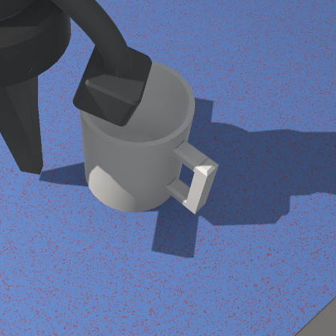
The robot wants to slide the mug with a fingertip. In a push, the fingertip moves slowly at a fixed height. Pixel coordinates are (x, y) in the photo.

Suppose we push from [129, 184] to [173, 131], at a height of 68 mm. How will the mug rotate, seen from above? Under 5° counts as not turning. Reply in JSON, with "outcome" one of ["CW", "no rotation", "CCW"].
{"outcome": "CCW"}
